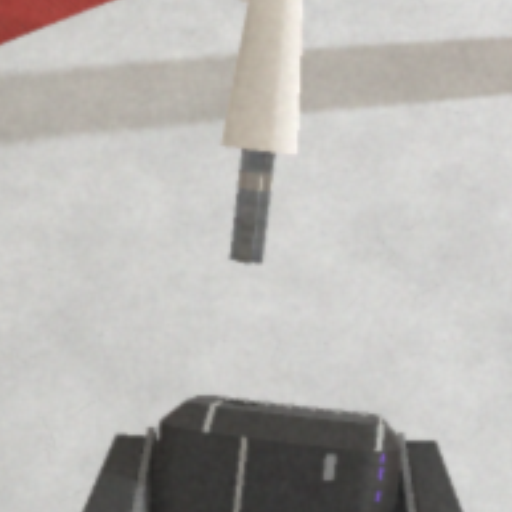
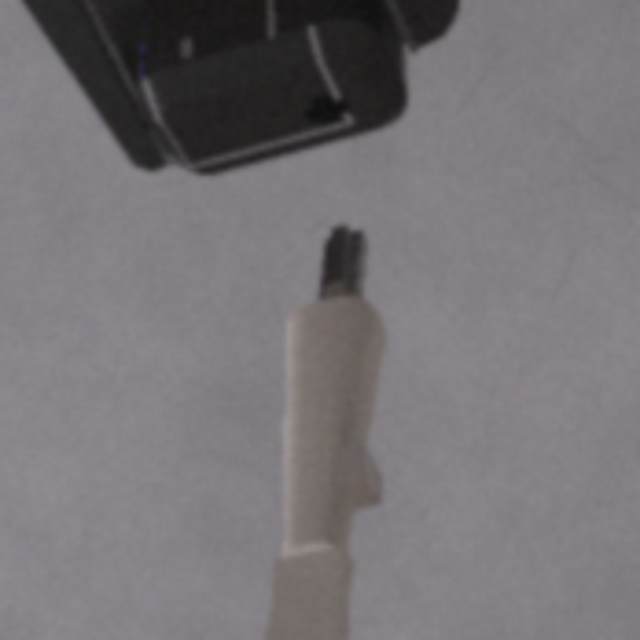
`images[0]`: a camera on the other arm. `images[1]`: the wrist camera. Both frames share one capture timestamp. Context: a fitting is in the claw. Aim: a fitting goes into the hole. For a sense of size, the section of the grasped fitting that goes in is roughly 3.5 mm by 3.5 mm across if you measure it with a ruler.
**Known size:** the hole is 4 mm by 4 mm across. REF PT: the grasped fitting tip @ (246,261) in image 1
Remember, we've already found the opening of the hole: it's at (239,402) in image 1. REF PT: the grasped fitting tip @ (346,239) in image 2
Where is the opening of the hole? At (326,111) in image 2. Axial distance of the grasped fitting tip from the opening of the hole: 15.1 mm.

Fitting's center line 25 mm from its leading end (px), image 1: (272,29)
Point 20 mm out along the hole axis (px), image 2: (331,276)
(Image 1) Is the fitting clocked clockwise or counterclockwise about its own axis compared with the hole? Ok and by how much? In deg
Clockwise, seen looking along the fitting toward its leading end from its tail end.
Unclear from this view: somewhere between 11° clockwise and 19° counterclockwise. A closer look or another angle would help.
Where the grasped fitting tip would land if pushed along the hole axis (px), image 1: (231,400)
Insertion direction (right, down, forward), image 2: [-0.02, -0.83, 0.56]
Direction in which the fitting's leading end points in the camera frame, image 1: [-0.11, 0.99, -0.02]
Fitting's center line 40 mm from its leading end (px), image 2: (311,590)
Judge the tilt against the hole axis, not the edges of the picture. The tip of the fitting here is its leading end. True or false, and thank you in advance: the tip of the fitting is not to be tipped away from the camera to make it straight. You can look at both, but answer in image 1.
True
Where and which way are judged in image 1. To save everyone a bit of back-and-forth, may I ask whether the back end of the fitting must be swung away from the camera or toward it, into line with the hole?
Away
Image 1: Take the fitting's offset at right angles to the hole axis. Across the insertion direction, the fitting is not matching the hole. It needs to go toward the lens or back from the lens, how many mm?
Toward the lens, 1 mm.
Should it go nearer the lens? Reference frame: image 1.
Yes
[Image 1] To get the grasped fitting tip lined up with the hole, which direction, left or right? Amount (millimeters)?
Right, 1 mm
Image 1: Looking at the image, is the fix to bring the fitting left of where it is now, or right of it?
The fix is to bring it right.
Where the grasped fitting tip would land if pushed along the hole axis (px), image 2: (342,117)
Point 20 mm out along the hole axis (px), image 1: (259,215)
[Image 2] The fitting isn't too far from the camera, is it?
Yes, it is.
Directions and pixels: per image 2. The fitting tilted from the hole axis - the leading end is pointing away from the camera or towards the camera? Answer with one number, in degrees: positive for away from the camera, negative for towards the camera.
10
